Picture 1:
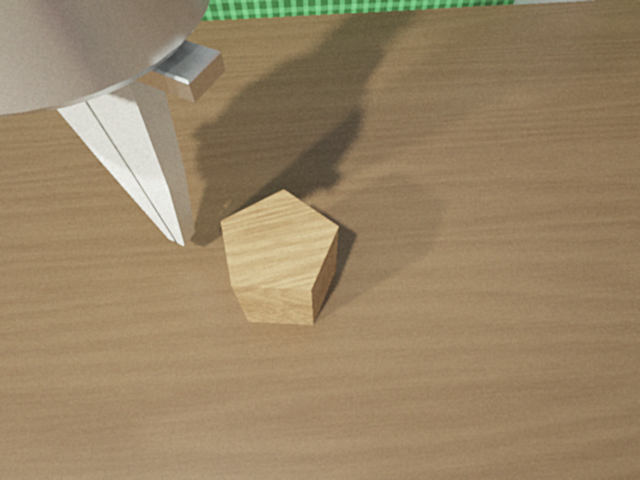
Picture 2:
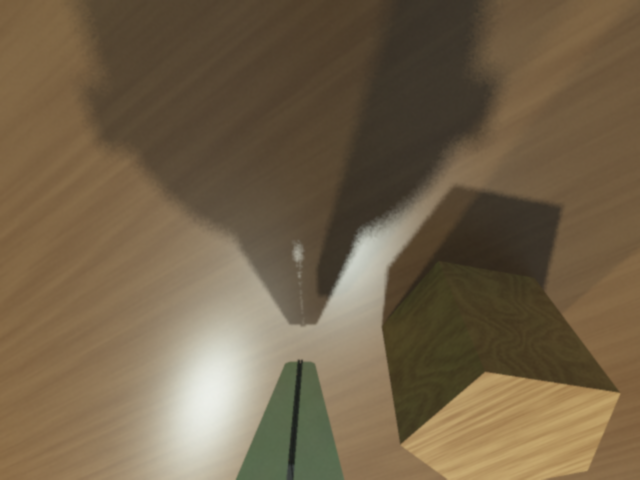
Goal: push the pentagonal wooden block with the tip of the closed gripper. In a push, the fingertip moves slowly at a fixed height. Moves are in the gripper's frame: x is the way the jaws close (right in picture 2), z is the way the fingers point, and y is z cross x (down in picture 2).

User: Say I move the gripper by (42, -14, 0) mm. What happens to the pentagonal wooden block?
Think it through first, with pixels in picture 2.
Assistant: The push goes from (301, 369) to (446, 335).
In picture 2, it goes mostly right.
The center of mass is at (481, 370). Projected to the push's height, it's at (474, 354).
The push's line passes above the center of mass.
Pushing right, above the center of mass, turns it clockwise.
Answer: It slides, and turns clockwise by about 20° (seen from above).

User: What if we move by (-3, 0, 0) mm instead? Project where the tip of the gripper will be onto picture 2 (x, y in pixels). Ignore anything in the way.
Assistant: (292, 369)

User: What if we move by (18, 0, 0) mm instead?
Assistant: (361, 369)
